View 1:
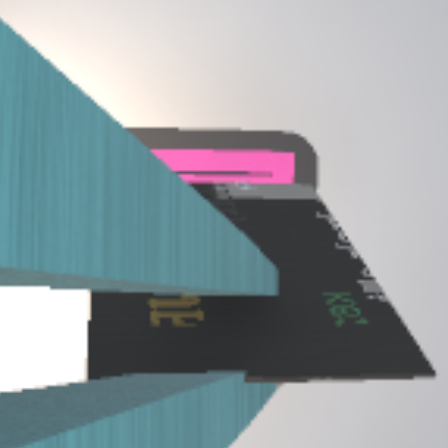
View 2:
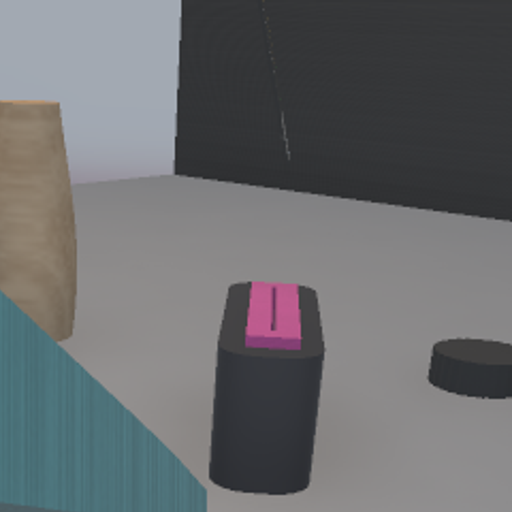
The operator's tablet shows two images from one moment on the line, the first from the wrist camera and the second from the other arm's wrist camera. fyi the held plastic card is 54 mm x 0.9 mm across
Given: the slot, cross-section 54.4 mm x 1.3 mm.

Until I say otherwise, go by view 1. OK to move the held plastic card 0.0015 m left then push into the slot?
No. Swing the held plastic card's rear end 16° up in the image, pivoting on its tip. Then make that move, and push it straight in.
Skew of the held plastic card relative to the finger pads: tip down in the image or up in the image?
Up
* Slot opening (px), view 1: (184, 172)
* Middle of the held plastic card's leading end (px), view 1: (205, 183)
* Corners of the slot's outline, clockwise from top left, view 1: (97, 170), (270, 172), (269, 176), (97, 174)
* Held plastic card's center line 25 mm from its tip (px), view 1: (218, 221)
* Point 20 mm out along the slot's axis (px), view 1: (191, 177)
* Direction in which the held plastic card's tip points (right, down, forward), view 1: [-0.14, -0.49, 0.86]
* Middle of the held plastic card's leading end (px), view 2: (287, 154)
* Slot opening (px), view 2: (274, 307)
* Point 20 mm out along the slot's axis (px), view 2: (280, 234)
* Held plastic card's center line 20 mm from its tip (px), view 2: (274, 74)
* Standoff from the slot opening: 0.0409 m
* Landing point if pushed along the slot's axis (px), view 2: (273, 308)
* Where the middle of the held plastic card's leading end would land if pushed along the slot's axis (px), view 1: (189, 173)
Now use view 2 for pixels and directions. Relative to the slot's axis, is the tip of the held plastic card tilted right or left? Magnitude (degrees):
16° right
